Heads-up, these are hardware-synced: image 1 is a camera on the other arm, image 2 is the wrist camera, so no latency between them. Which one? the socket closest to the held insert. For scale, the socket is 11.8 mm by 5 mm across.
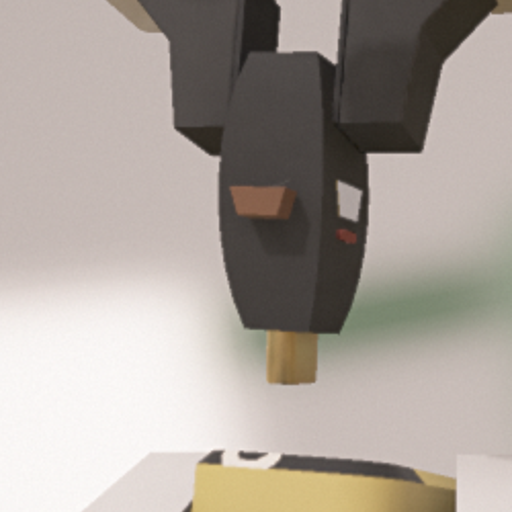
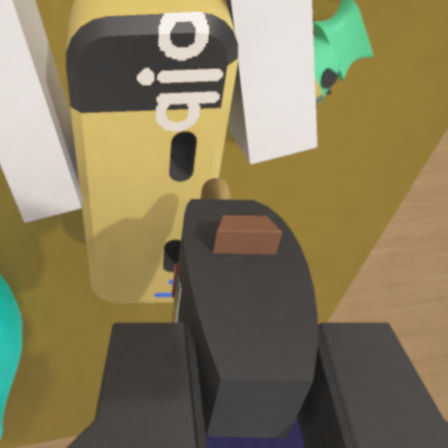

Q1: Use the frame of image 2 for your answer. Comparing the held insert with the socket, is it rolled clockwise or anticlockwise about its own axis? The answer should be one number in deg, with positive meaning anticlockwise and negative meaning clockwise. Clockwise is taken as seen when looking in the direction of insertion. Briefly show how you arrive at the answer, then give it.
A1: Across its tip, its midline runs from (199, 204) to (223, 205)
Matched to the socket, that would run from (199, 205) to (223, 204)
So it's rolled about 2° clockwise
Answer: -2

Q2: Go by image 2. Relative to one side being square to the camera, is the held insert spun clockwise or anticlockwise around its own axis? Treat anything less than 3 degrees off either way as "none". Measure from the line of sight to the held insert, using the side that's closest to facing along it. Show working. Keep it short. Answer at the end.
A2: Across its tip, its midline runs from (199, 204) to (223, 205)
Square to the camera, that would run from (199, 208) to (223, 202)
So it's rolled about 18° clockwise
Answer: clockwise

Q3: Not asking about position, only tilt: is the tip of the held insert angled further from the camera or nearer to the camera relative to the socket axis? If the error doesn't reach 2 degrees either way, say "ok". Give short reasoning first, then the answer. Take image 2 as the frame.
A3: Tip at (211, 205)
30 mm back along its center line: (236, 321)
If it were straight, that would be at (235, 344)
The difference has a component of 20.3 px nearer to the camera
At about 3.74 px/mm, that's 20.3 / 3.74 = 5.4 mm
Its back end leans asin(5.4 / 30) = 10° that way, so its tip points further from the camera
Answer: further

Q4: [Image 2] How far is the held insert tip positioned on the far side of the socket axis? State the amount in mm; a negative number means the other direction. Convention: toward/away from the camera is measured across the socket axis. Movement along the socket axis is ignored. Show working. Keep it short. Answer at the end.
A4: Image 2: tip at (211, 205), socket at (182, 157)
Image 1: tip at (291, 382), socket at (309, 463)
Let g be the gap along the axis, d the offset away from image 2's camera, and s the offset to the right in image 2
s ≈ 4.0 mm
In image 2 it looks 9.1 mm out along the axis: 0.61 g + 0.79 d - 0.03 s = 9.1
In image 1 it looks 11.8 mm out along the axis: 1.0 g - 0.03 d - 0.01 s = 11.8
Solving: g = 11.9 mm, d = 2.5 mm
Answer: 2.5

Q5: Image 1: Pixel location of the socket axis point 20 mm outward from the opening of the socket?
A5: (320, 329)

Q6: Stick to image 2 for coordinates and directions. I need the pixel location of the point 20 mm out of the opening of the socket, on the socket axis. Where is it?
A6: (192, 231)

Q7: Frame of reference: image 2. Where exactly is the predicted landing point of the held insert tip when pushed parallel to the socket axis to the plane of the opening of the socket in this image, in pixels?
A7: (204, 163)

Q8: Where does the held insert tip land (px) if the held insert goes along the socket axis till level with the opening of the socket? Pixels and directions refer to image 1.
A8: (285, 461)

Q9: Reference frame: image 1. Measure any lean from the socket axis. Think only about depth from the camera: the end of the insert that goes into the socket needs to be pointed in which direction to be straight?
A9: Toward the camera

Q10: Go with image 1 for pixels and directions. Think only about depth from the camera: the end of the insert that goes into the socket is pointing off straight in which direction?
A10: Away from the camera
